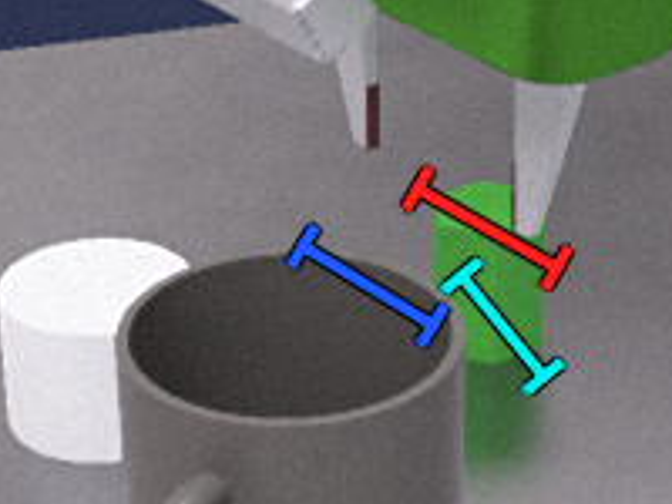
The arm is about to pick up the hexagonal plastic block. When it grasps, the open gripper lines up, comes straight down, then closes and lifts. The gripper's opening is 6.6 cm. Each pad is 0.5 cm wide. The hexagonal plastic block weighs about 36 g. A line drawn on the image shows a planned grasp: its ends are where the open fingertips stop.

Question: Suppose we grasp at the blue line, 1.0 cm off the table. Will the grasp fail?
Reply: Yes.
